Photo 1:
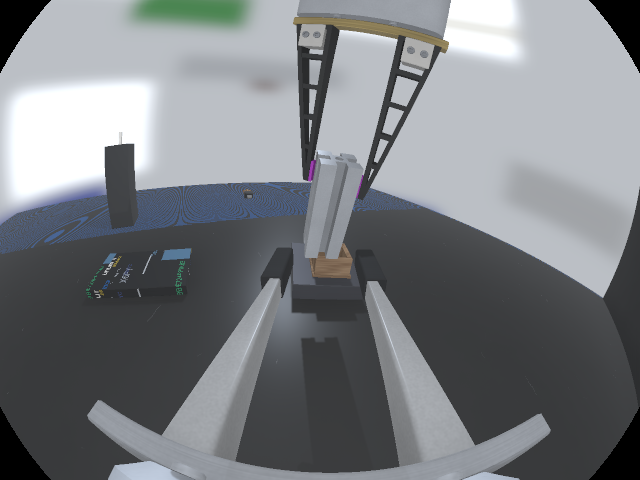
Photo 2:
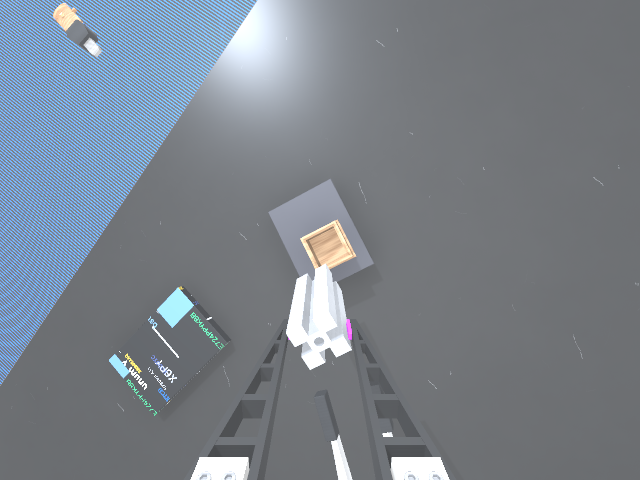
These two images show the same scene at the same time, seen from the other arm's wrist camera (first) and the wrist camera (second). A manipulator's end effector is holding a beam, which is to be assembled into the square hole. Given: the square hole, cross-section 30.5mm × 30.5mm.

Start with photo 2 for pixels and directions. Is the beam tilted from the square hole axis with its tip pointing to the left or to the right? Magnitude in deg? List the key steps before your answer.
Tip at (319, 284)
50 mm back along its center line: (319, 311)
If it were straight, that would be at (309, 294)
The difference has a component of 9.0 px to the right
At about 1.33 px/mm, that's 9.0 / 1.33 = 6.8 mm
Its rear end leans asin(6.8 / 50) = 8° that way, so its tip points to the left
Final answer: 8 deg left
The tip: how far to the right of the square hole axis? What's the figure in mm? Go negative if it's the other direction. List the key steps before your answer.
Tip at (319, 284), square hole at (326, 247)
Gap along the axis ≈ 15.5 mm
Pushed straight in, it lands at (321, 282)
Its miss has a component of 4.5 px to the left
Scale that way ≈ 1.03 px/mm
Offset = 4.5 / 1.03 = 4.4 mm
Final answer: -4.4
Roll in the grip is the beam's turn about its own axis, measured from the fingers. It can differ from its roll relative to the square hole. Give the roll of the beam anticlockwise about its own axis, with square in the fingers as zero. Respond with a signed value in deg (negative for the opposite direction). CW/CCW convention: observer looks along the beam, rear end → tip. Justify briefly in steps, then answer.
Across its tip, its midline runs from (305, 292) to (333, 277)
Square in the fingers, that would run from (302, 284) to (335, 284)
So it's rolled about 29° anticlockwise
Final answer: 29
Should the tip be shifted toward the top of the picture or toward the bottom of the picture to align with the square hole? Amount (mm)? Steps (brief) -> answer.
Tip at (319, 284), square hole at (326, 247)
Gap along the axis ≈ 15.5 mm
Pushed straight in, it lands at (321, 282)
Its miss has a component of 35.2 px toward the bottom of the picture
Scale that way ≈ 1.04 px/mm
Offset = 35.2 / 1.04 = 33.8 mm
Final answer: 33.8 mm up
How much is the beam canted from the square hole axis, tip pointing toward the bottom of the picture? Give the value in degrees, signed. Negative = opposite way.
-15
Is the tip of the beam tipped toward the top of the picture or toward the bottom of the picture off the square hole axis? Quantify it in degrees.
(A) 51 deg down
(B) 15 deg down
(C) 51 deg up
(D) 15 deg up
D
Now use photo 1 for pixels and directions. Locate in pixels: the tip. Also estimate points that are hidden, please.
(319, 247)
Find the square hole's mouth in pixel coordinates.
(331, 249)
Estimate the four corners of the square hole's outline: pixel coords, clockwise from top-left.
(316, 243), (342, 244), (348, 256), (320, 255)
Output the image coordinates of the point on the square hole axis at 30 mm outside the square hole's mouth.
(336, 224)
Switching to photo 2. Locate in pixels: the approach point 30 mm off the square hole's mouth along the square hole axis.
(321, 247)
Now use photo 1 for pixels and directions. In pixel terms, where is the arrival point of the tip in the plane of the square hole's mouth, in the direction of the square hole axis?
(317, 261)
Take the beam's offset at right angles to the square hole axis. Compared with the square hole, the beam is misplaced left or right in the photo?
Left
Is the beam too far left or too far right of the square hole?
left
